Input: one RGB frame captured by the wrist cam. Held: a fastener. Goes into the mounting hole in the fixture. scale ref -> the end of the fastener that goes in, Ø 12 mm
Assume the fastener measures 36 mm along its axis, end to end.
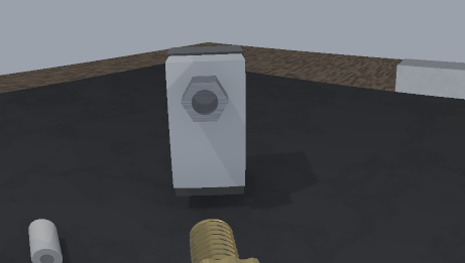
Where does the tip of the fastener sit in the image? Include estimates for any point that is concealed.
(210, 233)

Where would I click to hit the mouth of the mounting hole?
(204, 102)

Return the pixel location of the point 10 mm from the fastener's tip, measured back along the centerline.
(214, 257)

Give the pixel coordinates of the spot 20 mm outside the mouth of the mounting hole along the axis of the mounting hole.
(204, 116)

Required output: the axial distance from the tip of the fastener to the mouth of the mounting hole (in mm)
89.5

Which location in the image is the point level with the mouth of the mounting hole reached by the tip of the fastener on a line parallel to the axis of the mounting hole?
(208, 121)

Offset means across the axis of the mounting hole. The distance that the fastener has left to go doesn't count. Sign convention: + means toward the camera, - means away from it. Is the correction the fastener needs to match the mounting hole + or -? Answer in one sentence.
The correction is +.

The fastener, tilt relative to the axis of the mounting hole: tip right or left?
Left

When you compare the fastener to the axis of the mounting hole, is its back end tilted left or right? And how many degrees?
5 degrees right

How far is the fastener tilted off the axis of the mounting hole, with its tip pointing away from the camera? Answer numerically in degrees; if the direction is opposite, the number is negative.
0
